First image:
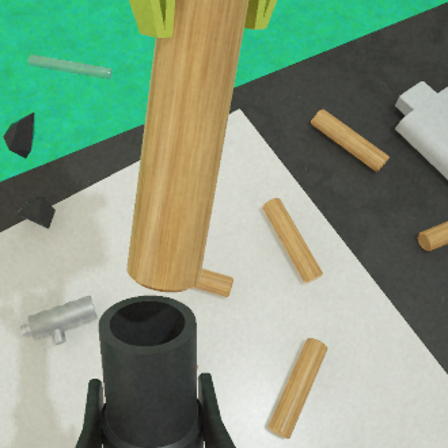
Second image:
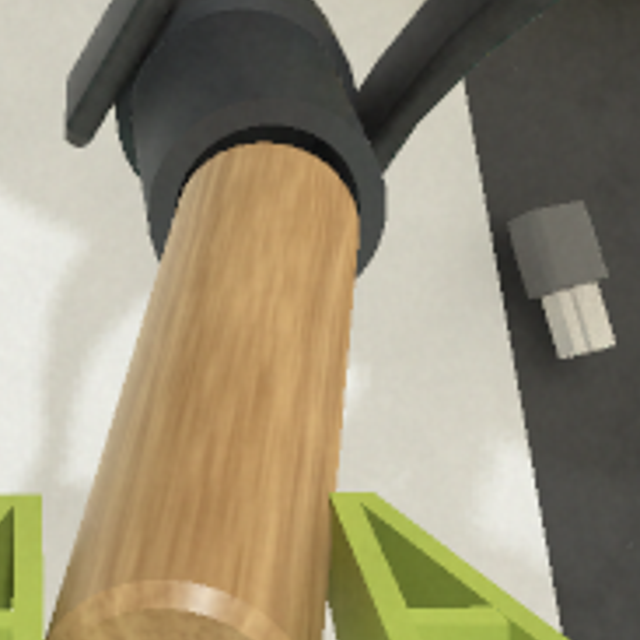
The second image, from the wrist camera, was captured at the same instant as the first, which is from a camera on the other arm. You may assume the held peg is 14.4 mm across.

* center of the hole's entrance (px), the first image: (147, 322)
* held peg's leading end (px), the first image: (162, 277)
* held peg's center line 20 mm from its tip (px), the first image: (177, 178)
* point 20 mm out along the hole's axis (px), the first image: (143, 236)
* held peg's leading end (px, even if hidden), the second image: (267, 223)
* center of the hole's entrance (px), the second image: (267, 211)
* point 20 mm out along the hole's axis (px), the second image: (298, 314)
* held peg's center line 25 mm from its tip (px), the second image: (239, 369)
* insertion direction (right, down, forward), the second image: [-0.02, -0.37, 0.93]
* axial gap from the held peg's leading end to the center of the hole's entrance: 12.5 mm
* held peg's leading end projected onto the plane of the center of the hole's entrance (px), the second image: (250, 165)
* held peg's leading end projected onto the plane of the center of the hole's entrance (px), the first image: (164, 330)
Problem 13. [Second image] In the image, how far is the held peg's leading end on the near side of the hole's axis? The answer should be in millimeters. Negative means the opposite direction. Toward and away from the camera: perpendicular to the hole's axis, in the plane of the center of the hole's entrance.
4.5
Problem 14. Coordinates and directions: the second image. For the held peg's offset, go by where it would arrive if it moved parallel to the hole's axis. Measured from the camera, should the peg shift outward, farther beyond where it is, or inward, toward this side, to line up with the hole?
Outward
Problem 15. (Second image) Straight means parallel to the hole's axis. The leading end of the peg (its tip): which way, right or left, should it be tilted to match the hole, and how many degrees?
Left, 10.7°
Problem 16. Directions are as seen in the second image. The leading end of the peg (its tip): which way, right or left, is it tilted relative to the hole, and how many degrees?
Right, 10.7°
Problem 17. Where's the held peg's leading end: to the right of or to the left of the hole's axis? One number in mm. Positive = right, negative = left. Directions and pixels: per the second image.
-0.3
